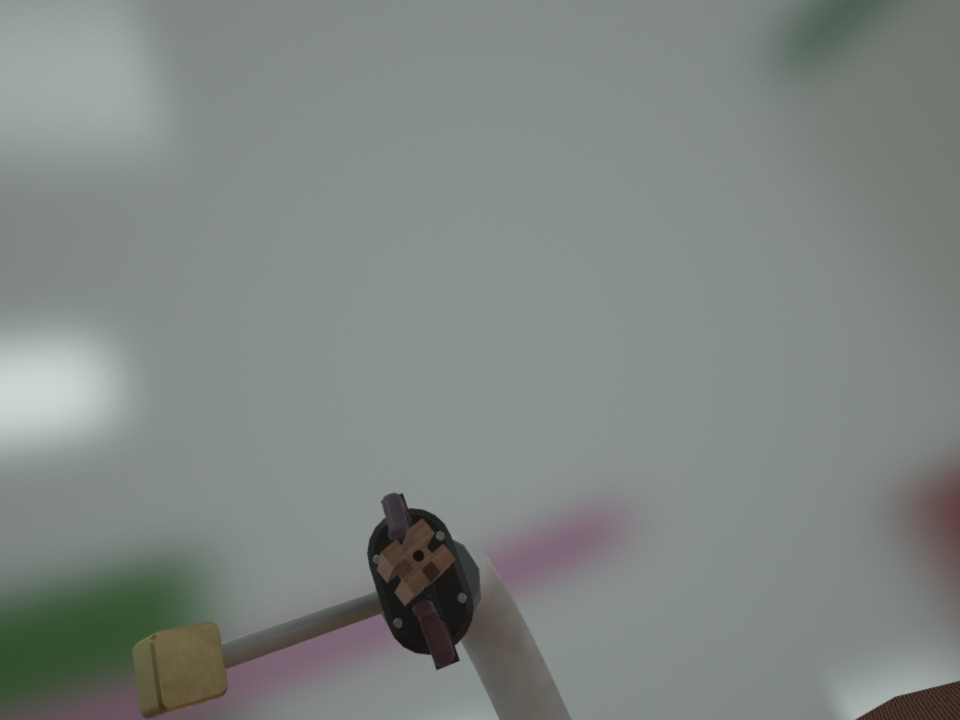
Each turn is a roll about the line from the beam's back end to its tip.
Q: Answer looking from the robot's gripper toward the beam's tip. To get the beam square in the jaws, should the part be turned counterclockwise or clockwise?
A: counterclockwise
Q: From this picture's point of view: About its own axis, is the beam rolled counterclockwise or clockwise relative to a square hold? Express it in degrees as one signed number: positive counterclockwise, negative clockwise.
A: 20
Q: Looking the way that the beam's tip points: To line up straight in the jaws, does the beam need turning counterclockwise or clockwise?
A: counterclockwise
